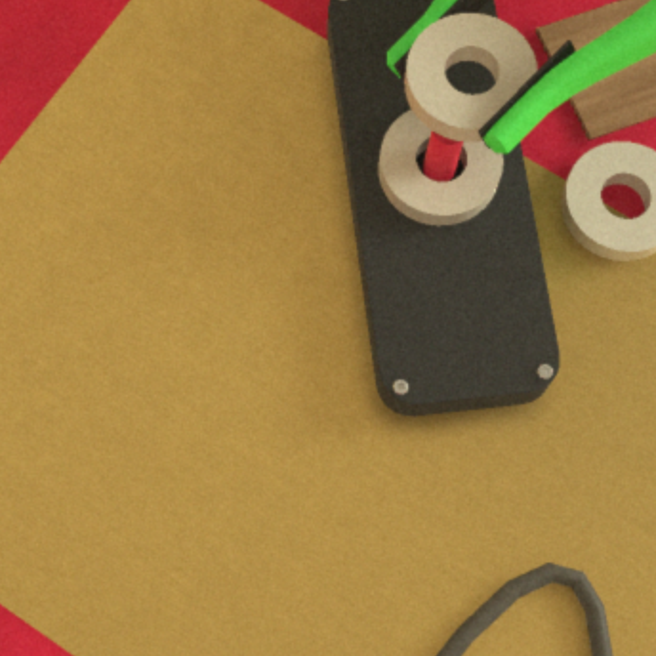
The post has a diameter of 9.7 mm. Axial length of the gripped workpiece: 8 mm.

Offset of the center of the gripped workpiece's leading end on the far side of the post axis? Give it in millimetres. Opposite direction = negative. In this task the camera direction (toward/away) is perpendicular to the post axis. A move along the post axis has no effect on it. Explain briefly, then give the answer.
Lower end at [468, 84], post at [449, 129]
Gap along the axis ≈ 2.5 mm
Pushed straight on, it lands at [467, 88]
Its miss has a component of 44.3 px further from the camera
Scale that way ≈ 3.1 px/mm
Offset = 44.3 / 3.1 = 14.3 mm
Final answer: 14.3
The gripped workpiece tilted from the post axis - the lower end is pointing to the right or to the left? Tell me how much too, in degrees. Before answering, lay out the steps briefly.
Lower end at [468, 84]
10 mm back along its center line: [472, 67]
If it were straight, that would be at [473, 67]
The difference has a component of 0.6 px to the left
At about 3.55 px/mm, that's 0.6 / 3.55 = 0.2 mm
Its tail end leans asin(0.2 / 10) = 1° that way, so its lower end points to the right
Final answer: 1° right
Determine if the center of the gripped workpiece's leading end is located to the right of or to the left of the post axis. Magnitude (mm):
1.9 mm right
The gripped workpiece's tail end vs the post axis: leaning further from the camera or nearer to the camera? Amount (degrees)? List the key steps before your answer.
If it were straight, the gripped workpiece would be seen about 29° from end-on
It's seen about 29° from end-on
Its tail end leans 29 - 29 = 0°
Final answer: 0°
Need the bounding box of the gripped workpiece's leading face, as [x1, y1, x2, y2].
[404, 28, 532, 142]
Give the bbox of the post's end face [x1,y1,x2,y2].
[432, 114, 466, 144]
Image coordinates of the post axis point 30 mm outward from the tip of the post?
[462, 79]
